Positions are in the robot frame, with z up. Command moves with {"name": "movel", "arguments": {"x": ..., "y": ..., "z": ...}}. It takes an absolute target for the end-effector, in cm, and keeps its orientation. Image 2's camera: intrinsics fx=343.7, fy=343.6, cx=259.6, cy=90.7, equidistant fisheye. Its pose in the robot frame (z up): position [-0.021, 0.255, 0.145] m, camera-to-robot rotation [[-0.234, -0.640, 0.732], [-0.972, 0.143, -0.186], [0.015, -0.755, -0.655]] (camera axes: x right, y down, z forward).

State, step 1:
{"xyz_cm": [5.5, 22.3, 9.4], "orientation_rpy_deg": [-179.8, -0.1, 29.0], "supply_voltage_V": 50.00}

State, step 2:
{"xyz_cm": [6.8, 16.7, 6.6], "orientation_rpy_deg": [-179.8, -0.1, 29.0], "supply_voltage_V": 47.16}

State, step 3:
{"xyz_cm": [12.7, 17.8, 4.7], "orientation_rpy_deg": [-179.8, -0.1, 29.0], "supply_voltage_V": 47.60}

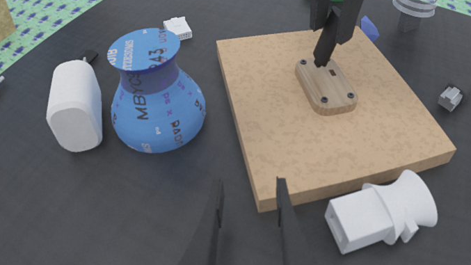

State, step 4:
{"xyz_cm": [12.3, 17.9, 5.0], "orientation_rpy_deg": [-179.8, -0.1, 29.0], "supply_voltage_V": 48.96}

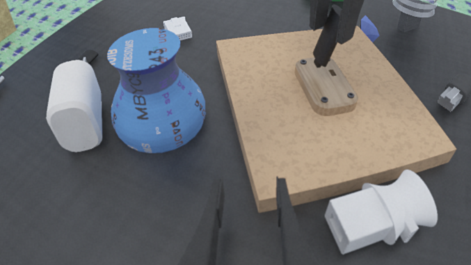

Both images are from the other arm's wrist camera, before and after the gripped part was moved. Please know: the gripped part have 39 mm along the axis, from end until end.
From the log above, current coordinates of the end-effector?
[12.3, 17.9, 5.0]
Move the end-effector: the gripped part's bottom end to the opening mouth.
{"name": "movel", "arguments": {"x": 12.1, "y": 16.9, "z": 4.4}}
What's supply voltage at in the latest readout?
48.96 V
